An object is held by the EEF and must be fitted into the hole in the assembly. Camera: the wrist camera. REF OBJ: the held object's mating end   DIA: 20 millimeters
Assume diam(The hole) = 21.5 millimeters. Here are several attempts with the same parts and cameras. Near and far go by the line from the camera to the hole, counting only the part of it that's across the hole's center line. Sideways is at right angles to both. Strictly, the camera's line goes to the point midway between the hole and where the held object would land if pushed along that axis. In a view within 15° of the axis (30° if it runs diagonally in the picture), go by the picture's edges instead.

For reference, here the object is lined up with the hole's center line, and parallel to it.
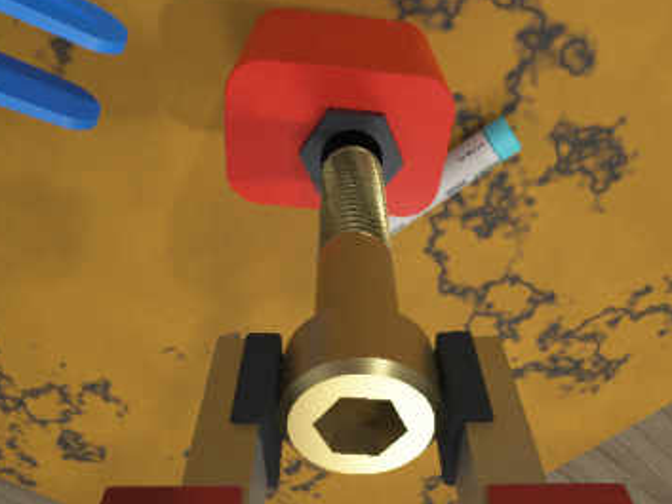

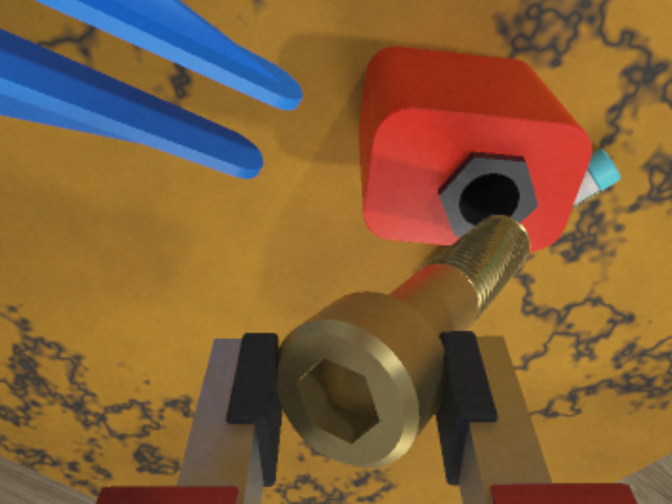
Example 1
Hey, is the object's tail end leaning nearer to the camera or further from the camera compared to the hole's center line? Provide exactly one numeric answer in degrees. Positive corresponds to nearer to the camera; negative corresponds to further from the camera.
26
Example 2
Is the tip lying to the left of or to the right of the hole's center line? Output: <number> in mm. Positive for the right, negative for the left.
-1.7
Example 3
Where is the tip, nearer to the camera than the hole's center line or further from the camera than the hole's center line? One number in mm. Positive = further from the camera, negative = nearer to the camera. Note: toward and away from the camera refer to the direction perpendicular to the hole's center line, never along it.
2.6
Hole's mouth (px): (489, 201)
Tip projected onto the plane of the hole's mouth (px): (486, 208)
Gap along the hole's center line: 24.0 mm

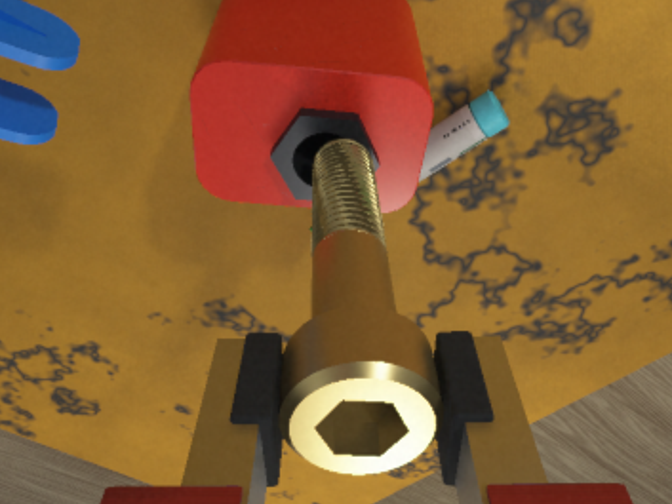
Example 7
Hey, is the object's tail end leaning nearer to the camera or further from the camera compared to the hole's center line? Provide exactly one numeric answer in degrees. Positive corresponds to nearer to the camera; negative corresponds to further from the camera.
7
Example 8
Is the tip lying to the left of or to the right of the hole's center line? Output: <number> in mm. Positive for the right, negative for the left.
5.8
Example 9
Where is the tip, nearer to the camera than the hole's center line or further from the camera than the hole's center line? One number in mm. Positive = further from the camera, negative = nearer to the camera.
-0.5
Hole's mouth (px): (325, 162)
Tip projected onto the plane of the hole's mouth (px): (343, 161)
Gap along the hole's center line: 3.1 mm

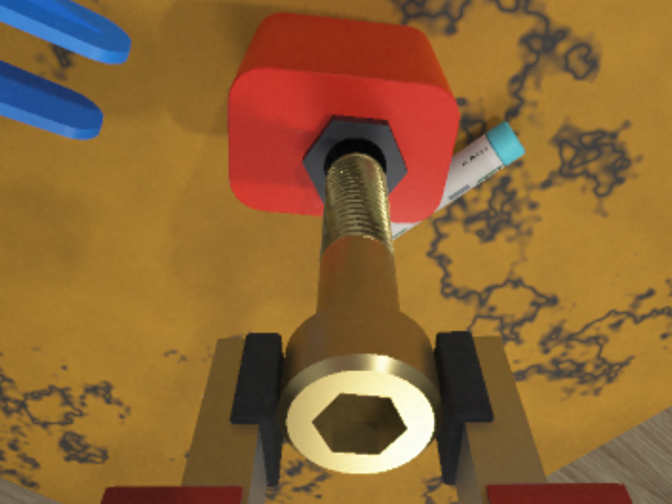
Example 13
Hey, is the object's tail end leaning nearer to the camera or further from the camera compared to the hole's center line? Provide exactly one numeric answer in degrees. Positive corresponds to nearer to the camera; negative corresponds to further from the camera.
2
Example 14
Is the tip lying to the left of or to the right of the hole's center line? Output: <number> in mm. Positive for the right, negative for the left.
0.0
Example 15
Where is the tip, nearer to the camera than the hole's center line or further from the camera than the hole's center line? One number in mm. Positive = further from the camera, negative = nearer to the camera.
0.7
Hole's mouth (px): (355, 167)
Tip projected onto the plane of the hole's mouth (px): (355, 169)
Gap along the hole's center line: 8.5 mm

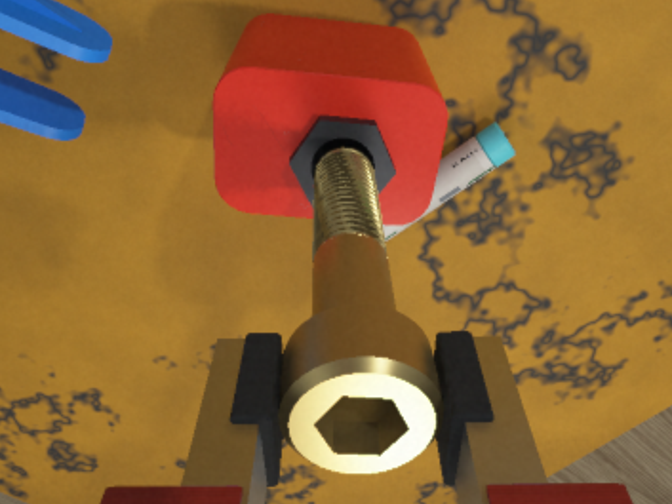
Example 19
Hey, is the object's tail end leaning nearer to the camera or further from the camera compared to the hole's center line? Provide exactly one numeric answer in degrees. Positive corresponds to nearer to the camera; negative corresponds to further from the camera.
0
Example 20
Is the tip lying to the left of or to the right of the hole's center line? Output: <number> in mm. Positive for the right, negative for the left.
0.3
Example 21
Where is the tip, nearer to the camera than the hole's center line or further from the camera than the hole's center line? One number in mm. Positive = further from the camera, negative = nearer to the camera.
-0.2
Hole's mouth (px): (342, 168)
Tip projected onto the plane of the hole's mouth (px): (343, 168)
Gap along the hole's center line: 5.6 mm

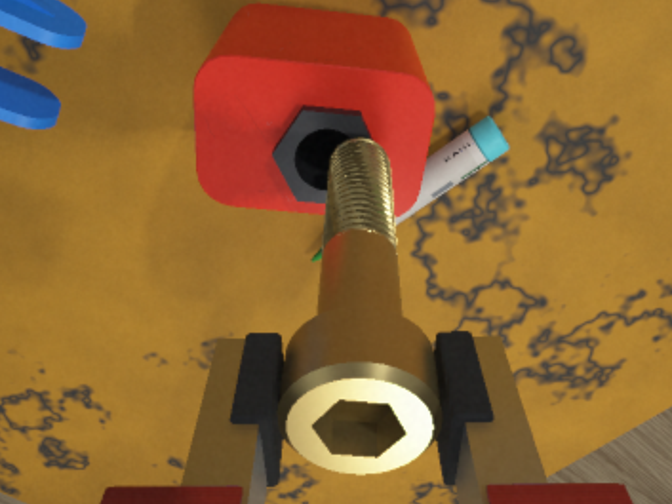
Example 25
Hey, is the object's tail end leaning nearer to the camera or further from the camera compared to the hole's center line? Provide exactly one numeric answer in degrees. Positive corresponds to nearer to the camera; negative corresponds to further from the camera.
-2
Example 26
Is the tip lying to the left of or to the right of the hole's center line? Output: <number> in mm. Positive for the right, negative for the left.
10.5
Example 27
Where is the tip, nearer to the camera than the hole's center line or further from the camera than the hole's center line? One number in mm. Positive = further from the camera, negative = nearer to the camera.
0.7
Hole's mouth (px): (327, 160)
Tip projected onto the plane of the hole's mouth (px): (359, 162)
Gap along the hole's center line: 2.1 mm

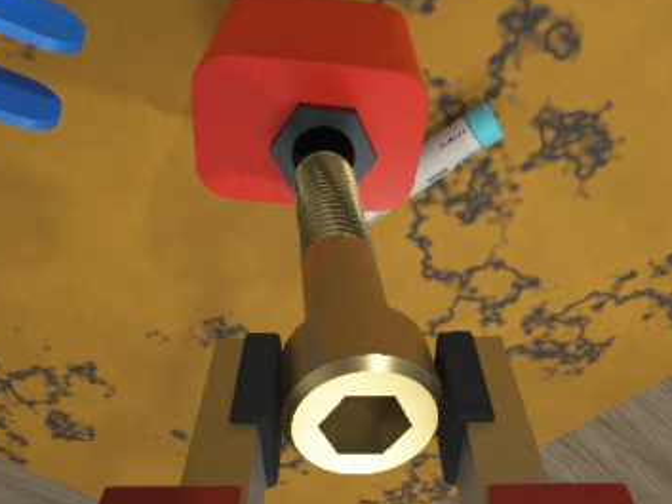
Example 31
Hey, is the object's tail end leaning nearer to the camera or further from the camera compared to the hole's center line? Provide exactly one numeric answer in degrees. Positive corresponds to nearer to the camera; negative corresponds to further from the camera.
5
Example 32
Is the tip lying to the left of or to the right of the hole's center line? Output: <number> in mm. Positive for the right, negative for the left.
0.5
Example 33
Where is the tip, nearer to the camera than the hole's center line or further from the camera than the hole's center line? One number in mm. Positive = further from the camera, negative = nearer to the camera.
3.9
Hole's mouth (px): (323, 156)
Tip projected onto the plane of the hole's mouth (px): (324, 167)
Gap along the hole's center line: 8.0 mm

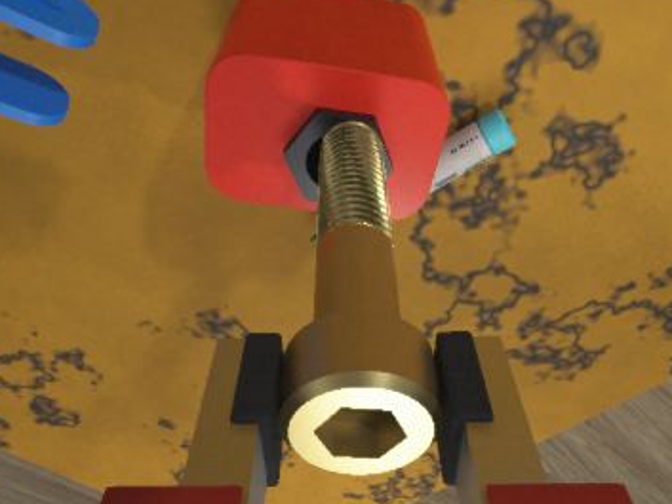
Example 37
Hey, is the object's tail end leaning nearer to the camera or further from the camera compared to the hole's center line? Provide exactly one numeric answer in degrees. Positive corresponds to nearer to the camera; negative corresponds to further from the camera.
0
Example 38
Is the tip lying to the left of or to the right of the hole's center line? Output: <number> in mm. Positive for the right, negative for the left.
4.0
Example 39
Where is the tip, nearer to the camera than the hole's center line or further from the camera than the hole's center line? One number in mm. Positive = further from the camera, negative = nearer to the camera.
-5.3
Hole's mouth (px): (338, 163)
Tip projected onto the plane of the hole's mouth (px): (351, 148)
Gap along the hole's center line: 0.2 mm
